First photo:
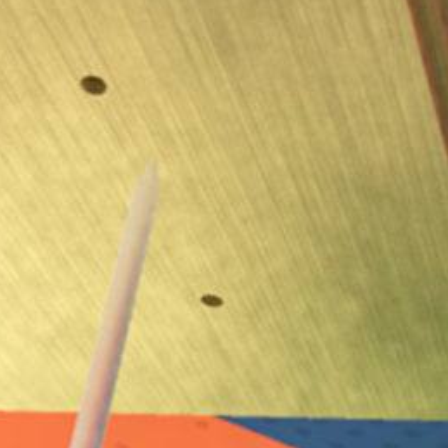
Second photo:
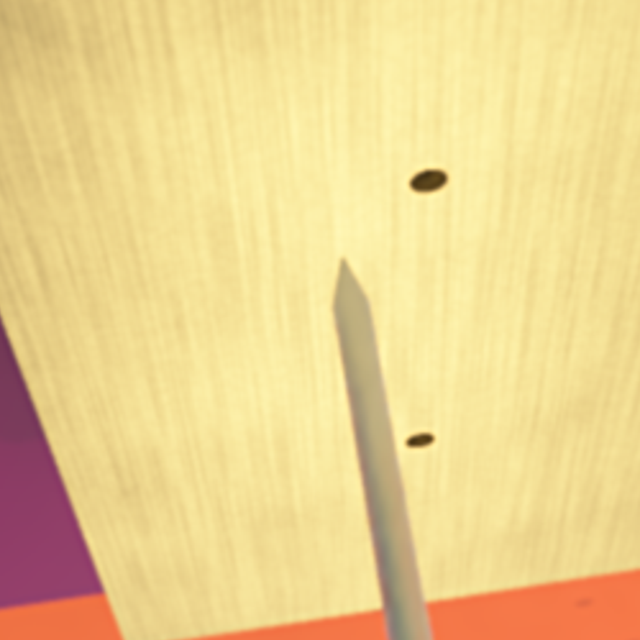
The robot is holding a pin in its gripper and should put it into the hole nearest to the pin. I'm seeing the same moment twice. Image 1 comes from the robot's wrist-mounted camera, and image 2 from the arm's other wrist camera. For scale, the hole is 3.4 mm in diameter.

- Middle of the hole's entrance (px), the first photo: (93, 85)
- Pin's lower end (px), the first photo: (154, 158)
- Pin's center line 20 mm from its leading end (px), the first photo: (120, 301)
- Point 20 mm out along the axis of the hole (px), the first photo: (51, 212)
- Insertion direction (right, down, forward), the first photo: [0.27, -0.80, 0.54]
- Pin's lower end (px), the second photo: (342, 258)
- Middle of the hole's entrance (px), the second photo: (428, 181)
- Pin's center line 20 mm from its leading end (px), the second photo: (381, 477)
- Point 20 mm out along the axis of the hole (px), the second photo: (474, 383)
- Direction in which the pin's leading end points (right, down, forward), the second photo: [-0.14, -0.84, 0.52]
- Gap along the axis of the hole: 9.3 mm
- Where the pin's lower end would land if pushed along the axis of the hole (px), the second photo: (325, 165)
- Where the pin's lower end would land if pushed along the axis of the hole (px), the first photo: (170, 100)
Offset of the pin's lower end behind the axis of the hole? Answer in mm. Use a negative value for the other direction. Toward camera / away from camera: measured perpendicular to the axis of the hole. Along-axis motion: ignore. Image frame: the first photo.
-1.4
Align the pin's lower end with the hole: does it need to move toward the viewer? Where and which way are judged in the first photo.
No
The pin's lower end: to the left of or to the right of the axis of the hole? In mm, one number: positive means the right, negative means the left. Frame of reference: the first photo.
+9.5
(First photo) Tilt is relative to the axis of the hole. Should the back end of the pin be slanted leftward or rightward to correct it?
It should be slanted leftward.
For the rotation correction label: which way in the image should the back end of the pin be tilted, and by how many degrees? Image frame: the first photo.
Left, 2°
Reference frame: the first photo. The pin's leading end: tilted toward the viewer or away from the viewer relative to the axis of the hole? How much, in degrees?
1° toward
